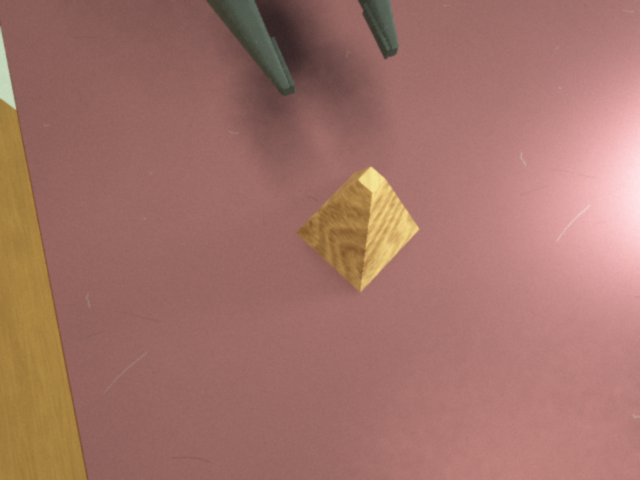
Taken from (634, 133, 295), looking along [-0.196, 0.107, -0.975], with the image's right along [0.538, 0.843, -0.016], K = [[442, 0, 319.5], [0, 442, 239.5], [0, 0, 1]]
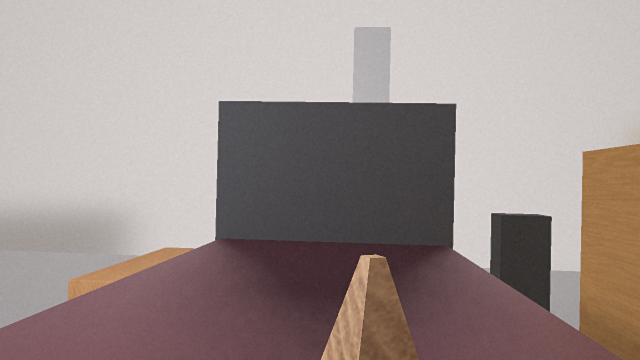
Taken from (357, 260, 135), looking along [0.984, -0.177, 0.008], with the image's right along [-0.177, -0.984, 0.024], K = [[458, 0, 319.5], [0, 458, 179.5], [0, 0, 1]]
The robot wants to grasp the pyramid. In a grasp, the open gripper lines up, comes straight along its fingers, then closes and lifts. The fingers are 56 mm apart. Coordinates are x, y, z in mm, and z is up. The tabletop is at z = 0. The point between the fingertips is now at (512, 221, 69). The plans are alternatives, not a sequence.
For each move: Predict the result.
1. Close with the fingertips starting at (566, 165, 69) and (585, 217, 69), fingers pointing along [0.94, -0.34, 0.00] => It slips out as the fingers close.
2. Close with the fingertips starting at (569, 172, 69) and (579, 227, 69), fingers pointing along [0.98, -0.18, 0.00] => It slips out as the fingers close.
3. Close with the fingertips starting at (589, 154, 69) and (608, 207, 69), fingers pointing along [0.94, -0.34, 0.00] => It's held firmly, and lifts cleanly.
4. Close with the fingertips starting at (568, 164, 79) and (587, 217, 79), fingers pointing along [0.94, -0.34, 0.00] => It slips out as the fingers close.
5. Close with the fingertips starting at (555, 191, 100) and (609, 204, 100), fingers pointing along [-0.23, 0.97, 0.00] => It's held firmly, and lifts cleanly.
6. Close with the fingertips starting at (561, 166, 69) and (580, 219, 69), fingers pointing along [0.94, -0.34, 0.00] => It slips out as the fingers close.
